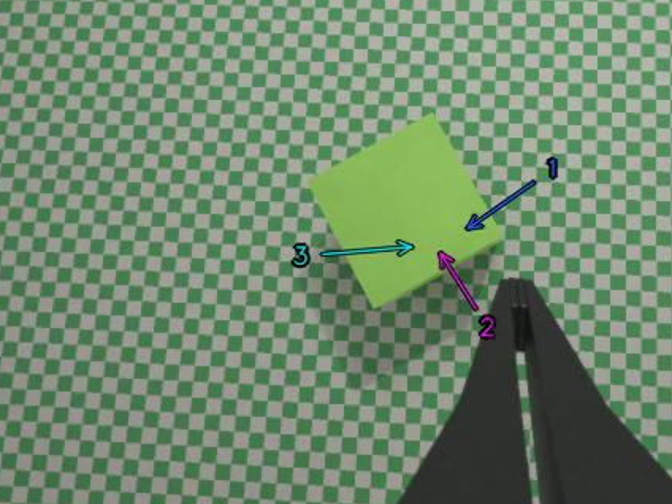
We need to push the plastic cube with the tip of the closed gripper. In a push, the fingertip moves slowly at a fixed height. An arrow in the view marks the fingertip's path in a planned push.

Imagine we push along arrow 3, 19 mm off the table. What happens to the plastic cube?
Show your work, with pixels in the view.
The push goes from (322, 254) to (411, 246).
In the view, it goes mostly right.
The center of mass is at (414, 216).
The push's line passes below the center of mass.
Pushing right, below the center of mass, turns it counterclockwise.
Answer: It slides, and turns counterclockwise by about 20° (seen from above).
